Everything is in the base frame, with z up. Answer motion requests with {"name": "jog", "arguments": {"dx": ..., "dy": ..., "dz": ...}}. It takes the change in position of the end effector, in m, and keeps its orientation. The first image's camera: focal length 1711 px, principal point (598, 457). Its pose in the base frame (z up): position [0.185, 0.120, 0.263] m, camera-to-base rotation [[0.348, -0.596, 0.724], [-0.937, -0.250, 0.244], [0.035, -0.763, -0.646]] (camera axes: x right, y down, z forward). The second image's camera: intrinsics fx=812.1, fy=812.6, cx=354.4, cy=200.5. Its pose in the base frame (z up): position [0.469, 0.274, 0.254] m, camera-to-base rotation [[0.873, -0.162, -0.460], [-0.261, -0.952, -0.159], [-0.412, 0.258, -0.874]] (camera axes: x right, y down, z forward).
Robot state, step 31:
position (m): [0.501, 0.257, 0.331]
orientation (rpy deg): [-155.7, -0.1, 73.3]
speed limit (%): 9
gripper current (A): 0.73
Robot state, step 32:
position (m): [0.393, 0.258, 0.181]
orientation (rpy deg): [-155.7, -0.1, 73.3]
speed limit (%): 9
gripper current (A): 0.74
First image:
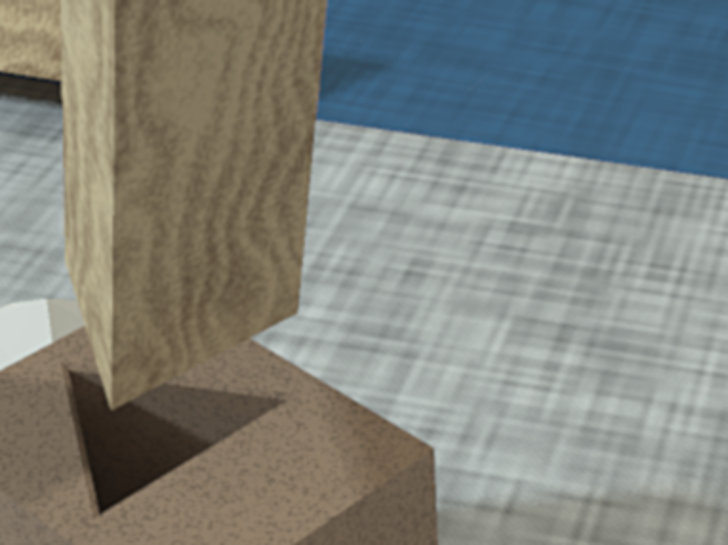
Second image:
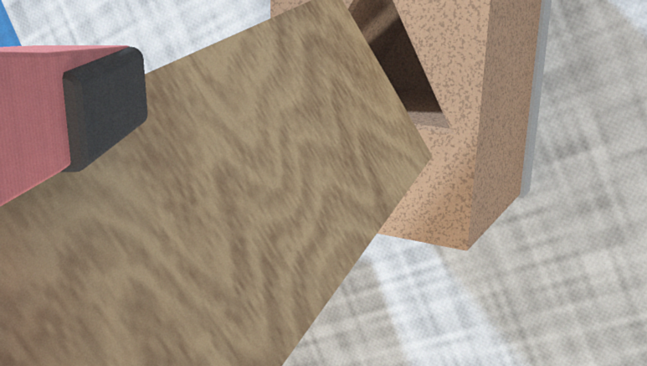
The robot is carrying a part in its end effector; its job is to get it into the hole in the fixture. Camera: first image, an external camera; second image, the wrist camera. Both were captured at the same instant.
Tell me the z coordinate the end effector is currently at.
0.181
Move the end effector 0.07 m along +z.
{"name": "jog", "arguments": {"dx": 0.000, "dy": 0.000, "dz": 0.070}}
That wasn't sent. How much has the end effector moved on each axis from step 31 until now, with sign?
[-0.108, 0.001, -0.150]
